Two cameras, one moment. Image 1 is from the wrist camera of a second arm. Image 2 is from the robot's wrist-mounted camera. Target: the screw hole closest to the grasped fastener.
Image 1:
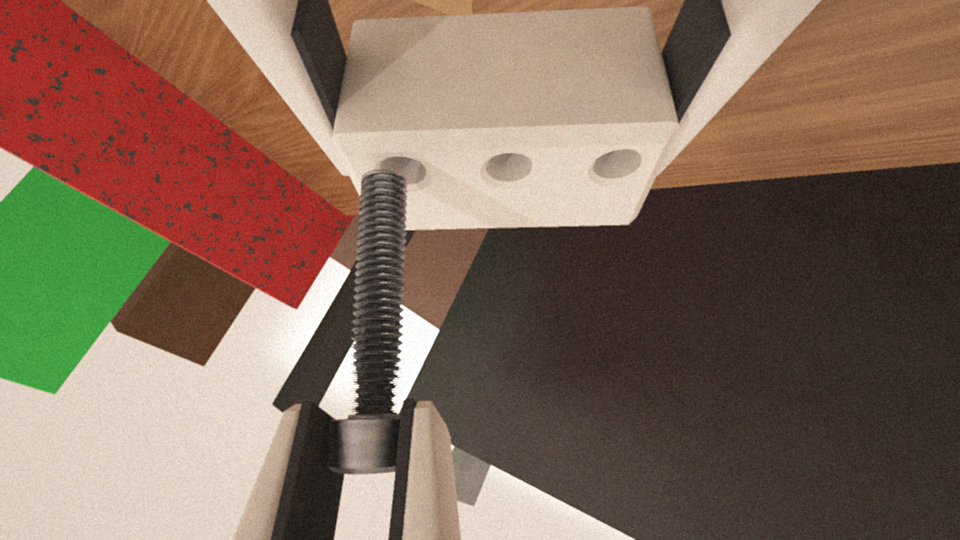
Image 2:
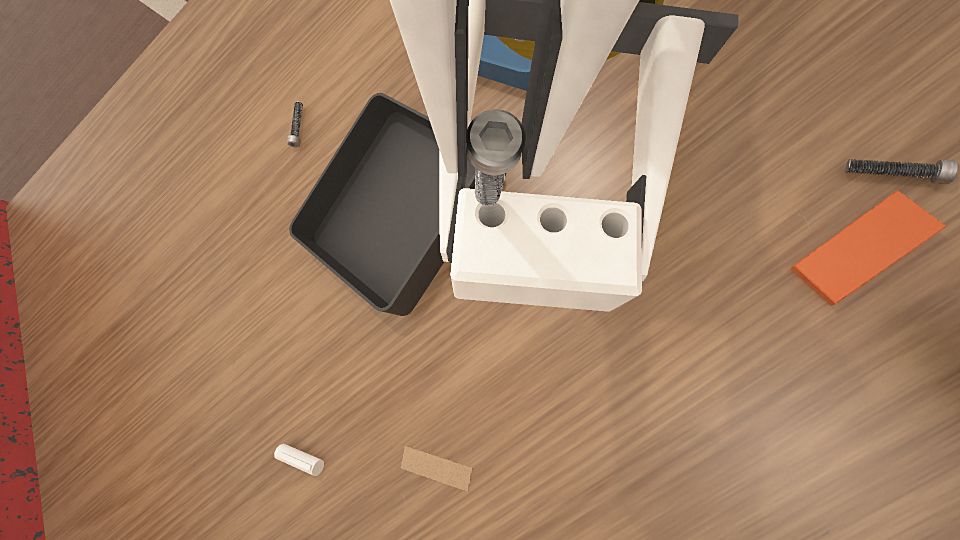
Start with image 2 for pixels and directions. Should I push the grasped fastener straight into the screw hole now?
Not yet. Tilt the grasped fastener's rear end 9° to the far side, pivoting on its tip. Move the grasped fastener 0.20 cm right and 0.45 cm to the near side. Then push it straight in.
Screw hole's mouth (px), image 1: (402, 175)
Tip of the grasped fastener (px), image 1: (384, 179)
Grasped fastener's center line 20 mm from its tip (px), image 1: (379, 293)
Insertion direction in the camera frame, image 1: [0.00, -0.90, 0.43]
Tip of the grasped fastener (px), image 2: (487, 193)
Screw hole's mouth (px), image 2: (491, 213)
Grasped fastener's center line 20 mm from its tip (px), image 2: (490, 174)
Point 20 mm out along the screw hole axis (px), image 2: (495, 185)
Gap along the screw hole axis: 0.42 cm
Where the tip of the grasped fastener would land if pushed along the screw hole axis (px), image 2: (487, 199)
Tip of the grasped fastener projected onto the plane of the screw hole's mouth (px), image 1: (386, 159)
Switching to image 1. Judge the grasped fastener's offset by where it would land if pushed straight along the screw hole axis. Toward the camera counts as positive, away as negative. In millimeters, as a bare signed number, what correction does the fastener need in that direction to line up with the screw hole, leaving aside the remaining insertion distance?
-3.8
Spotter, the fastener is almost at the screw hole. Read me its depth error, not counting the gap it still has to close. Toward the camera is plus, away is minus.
+3.8 mm
